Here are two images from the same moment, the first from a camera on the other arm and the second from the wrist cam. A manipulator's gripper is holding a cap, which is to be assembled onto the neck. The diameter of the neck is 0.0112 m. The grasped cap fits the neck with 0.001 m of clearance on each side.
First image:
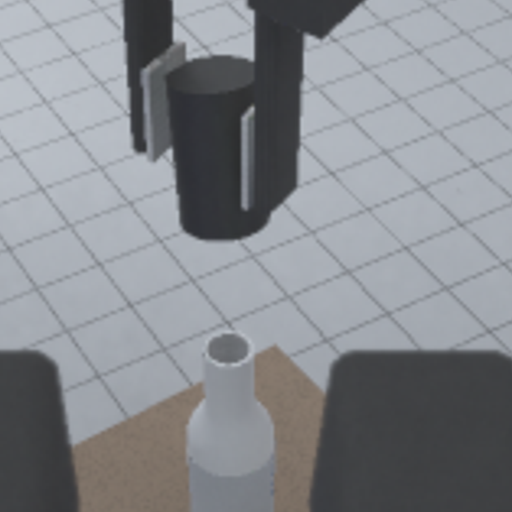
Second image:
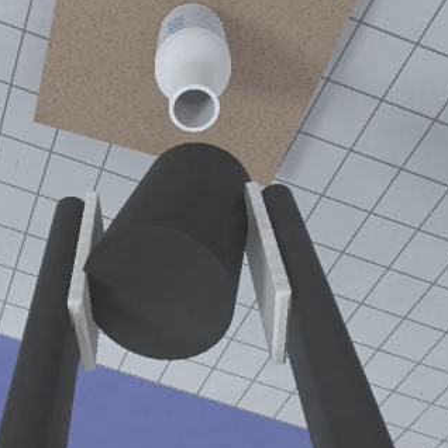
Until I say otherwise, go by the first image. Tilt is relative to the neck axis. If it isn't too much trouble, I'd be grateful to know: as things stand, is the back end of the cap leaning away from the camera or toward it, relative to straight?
Away

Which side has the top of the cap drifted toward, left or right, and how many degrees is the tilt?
Left, 3°
